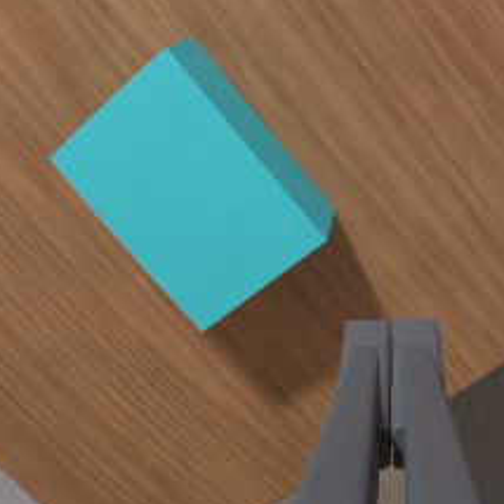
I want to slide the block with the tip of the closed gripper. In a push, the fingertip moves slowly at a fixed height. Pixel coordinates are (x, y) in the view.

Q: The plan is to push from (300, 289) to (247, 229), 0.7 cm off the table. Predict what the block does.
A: It slides along with almost no turn.
